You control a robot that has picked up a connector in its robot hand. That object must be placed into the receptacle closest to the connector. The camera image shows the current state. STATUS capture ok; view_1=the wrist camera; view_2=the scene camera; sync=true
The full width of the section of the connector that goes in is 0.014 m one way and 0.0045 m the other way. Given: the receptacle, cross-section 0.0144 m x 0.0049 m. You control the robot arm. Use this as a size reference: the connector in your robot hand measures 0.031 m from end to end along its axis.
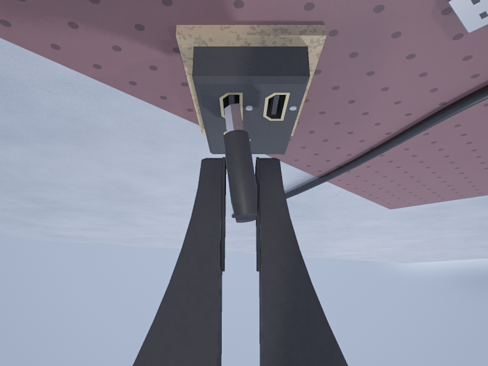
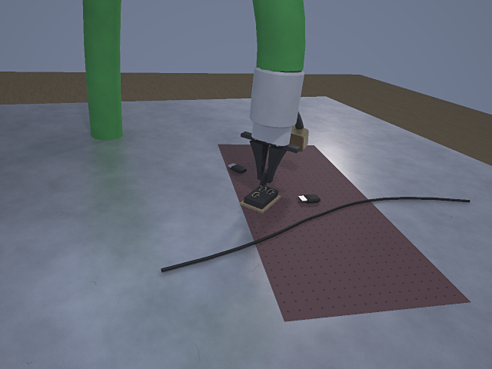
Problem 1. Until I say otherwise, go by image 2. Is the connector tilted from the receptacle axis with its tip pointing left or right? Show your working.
Tip at (262, 187)
30 mm back along its center line: (266, 171)
If it were straight, that would be at (265, 170)
The difference has a component of 2.0 px right
At about 0.67 px/mm, that's 2.0 / 0.67 = 3.0 mm
Its back end leans asin(3.0 / 30) = 6° that way, so its tip points left
=> Left
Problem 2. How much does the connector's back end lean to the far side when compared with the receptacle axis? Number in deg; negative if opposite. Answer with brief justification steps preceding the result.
If it were straight, the connector would be seen about 63° from end-on
It's seen about 57° from end-on
Its back end leans 63 - 57 = 6° to the near side, so its tip points to the far side
=> -6
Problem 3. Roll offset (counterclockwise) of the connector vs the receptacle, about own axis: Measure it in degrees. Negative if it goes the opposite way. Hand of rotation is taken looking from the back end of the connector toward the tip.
0
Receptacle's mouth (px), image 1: (231, 107)
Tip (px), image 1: (232, 114)
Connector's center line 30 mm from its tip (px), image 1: (245, 213)
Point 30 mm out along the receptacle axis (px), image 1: (230, 205)
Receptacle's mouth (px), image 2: (262, 188)
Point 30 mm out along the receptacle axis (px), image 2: (265, 171)
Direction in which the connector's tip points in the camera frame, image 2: [-0.18, 0.82, 0.54]
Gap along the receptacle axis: 2.1 mm
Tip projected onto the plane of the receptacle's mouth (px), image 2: (262, 189)
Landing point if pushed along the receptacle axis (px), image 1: (232, 108)
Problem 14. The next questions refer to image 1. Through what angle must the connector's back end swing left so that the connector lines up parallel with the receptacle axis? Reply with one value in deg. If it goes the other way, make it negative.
+7
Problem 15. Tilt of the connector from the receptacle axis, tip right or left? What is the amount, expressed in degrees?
Left, 7 degrees
